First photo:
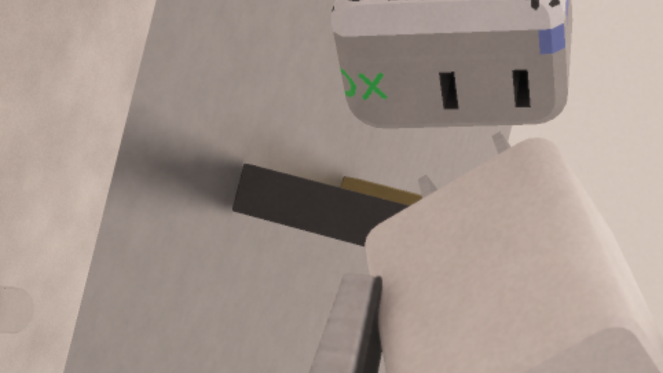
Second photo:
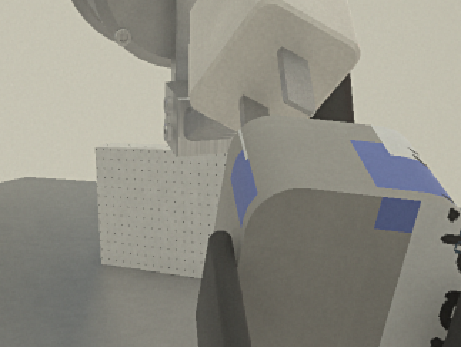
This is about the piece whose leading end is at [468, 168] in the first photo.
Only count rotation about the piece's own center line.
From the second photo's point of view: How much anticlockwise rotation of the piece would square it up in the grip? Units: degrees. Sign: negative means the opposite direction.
31
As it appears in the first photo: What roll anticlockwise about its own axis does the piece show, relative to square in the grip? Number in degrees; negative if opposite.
31
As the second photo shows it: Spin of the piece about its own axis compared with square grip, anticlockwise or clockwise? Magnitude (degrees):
Clockwise, 31 degrees
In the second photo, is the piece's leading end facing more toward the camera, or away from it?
Toward
